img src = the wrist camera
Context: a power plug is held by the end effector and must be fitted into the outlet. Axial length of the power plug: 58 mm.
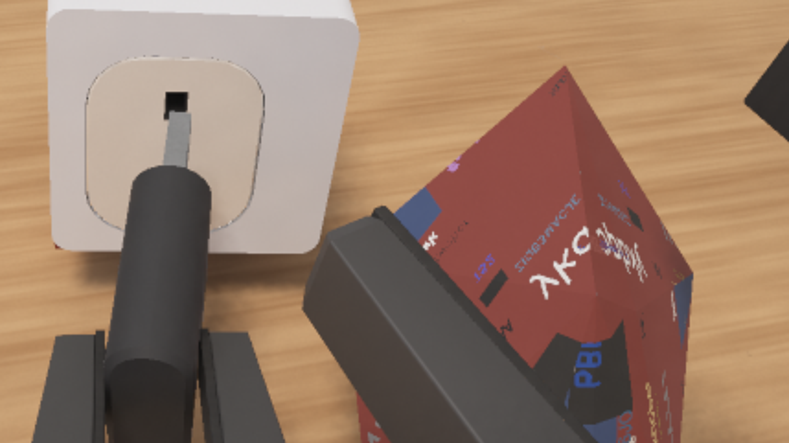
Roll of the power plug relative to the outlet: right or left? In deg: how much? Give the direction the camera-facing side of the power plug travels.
left, 2.2 deg

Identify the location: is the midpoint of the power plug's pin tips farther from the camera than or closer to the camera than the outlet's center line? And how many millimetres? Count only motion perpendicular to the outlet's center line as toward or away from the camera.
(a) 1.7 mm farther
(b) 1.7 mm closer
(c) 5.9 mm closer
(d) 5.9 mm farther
c

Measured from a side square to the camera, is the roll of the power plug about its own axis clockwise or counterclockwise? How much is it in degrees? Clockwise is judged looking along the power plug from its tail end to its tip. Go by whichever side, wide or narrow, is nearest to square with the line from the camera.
counterclockwise, 3.8 deg

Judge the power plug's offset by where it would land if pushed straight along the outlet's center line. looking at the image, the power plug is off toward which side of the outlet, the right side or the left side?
the right side

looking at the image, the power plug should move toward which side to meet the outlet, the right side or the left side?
the left side

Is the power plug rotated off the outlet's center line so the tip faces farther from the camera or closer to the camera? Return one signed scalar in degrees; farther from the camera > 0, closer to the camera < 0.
-7.4

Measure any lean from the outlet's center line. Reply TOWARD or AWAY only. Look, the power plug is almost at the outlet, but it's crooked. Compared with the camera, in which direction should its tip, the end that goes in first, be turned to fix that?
AWAY

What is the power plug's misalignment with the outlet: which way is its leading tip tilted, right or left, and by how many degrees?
Right, 8.2 degrees

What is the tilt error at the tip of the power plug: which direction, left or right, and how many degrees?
Right, 8.2°

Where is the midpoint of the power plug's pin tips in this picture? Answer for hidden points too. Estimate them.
(179, 165)

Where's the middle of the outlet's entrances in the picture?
(172, 151)

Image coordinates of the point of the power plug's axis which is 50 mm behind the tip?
(152, 380)

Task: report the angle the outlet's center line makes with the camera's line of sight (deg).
37.0 deg

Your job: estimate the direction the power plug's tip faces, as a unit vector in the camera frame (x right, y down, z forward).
[0.08, -0.80, 0.59]

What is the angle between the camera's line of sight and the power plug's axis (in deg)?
45.6 deg

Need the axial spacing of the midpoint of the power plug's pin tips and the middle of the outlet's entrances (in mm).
12.2 mm

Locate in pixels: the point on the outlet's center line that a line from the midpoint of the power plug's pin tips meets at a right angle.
(175, 189)

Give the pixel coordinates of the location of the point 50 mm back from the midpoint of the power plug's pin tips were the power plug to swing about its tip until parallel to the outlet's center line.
(194, 355)

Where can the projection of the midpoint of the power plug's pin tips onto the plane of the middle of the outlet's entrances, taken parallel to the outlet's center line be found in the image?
(176, 127)
